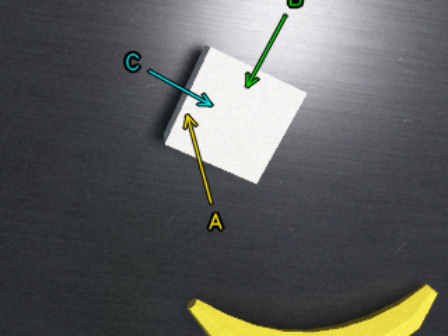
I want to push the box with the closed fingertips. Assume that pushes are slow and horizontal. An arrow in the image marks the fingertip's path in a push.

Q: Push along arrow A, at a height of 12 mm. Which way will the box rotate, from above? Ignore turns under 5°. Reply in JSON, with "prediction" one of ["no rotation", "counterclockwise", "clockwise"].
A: {"prediction": "clockwise"}
